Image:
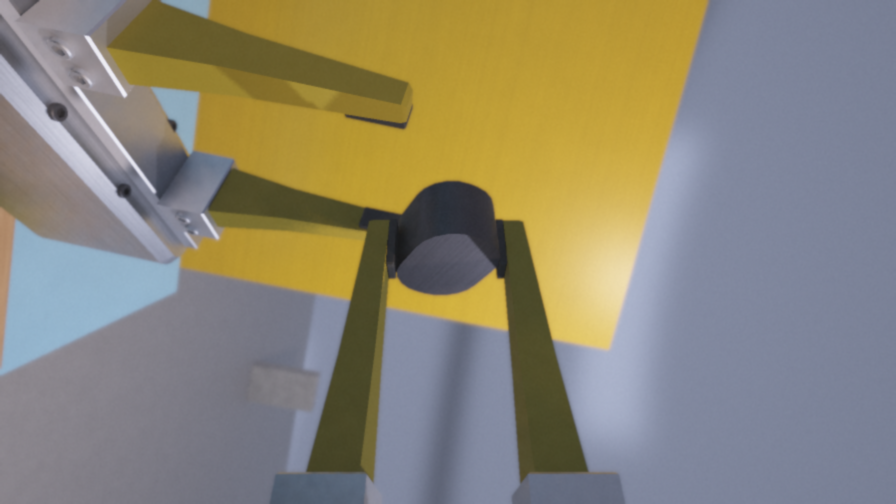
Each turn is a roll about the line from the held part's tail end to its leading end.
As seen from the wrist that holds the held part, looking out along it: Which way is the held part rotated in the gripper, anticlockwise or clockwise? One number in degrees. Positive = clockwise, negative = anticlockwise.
30
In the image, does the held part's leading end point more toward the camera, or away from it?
away
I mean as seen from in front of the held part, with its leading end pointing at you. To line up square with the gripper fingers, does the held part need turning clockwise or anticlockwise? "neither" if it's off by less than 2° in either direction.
clockwise
